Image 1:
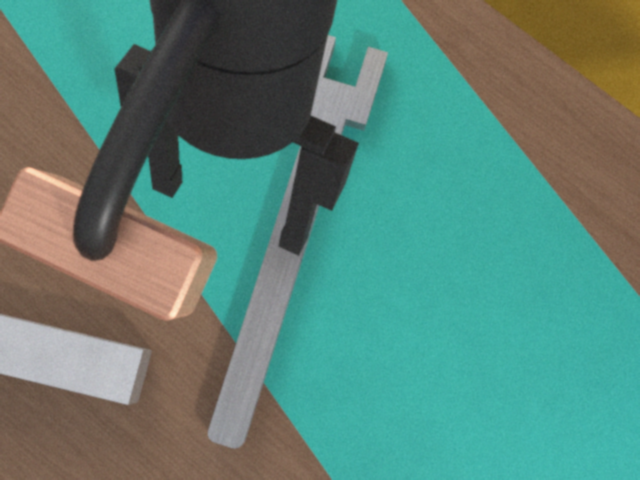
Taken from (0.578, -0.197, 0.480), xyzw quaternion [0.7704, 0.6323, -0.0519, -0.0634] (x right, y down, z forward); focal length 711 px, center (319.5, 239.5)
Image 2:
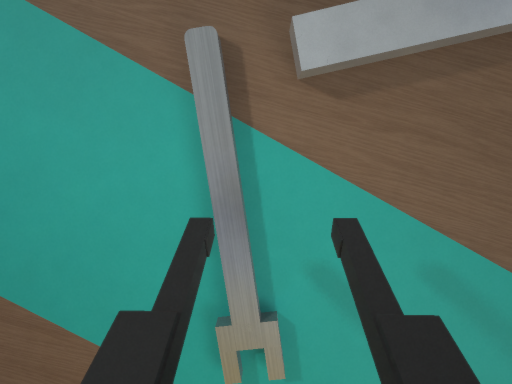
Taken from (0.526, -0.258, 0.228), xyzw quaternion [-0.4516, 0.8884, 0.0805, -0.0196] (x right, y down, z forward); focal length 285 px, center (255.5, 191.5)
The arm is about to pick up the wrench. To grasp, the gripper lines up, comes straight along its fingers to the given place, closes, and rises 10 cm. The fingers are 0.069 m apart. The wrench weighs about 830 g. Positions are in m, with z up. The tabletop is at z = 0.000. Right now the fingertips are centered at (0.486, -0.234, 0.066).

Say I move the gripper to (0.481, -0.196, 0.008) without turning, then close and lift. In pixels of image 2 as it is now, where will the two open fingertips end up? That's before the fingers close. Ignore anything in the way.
(194, 237) and (279, 237)

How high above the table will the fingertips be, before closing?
0.008 m

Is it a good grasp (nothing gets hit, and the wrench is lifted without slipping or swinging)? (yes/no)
yes

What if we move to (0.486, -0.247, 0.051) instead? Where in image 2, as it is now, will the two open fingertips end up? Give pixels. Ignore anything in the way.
(235, 207) and (344, 207)

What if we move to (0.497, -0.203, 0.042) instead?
(175, 228) and (277, 228)

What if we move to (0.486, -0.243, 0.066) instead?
(226, 217) and (345, 217)

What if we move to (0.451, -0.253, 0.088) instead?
(276, 269) and (410, 270)

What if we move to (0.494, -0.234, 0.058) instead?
(208, 212) and (321, 212)

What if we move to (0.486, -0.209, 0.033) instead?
(195, 232) and (292, 233)

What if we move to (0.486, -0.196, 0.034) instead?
(180, 243) and (276, 244)
